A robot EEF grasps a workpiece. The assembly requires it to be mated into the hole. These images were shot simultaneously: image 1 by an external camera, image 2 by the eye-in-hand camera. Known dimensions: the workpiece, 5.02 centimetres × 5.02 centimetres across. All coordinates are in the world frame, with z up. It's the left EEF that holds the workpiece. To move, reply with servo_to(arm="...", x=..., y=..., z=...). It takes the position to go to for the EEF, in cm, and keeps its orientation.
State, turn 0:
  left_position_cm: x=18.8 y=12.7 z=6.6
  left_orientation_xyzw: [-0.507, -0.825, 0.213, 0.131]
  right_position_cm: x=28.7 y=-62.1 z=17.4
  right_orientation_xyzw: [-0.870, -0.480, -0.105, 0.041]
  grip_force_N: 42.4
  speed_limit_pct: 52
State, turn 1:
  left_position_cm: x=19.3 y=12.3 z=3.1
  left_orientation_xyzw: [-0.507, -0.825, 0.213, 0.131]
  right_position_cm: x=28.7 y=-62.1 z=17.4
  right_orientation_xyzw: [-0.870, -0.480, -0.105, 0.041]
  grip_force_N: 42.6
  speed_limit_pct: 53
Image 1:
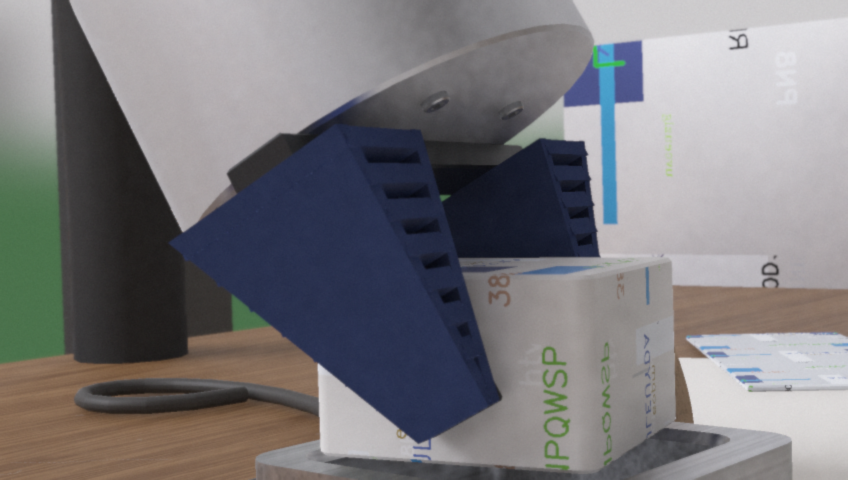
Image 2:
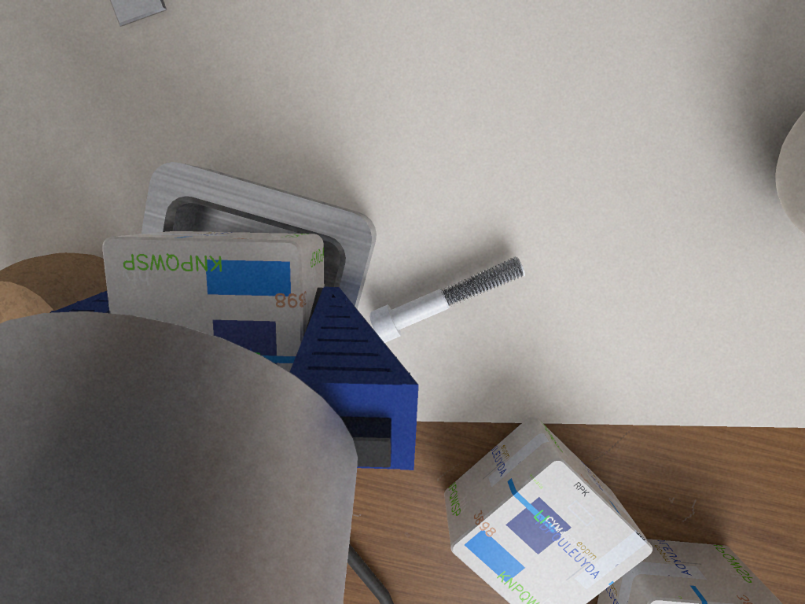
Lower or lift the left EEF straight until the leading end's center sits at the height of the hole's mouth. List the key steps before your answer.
Now at x=19.3 y=12.3 z=3.1
Move by x=0.0 y=0.0 z=-0.2
x: 19.3 + 0.0 = 19.3
y: 12.3 + 0.0 = 12.3
z: 3.1 - 0.2 = 2.9
Answer: servo_to(arm="left", x=19.3, y=12.3, z=2.9)
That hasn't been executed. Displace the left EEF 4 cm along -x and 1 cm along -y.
servo_to(arm="left", x=15.3, y=11.3, z=3.1)
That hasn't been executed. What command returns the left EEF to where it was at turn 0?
servo_to(arm="left", x=18.8, y=12.7, z=6.6)
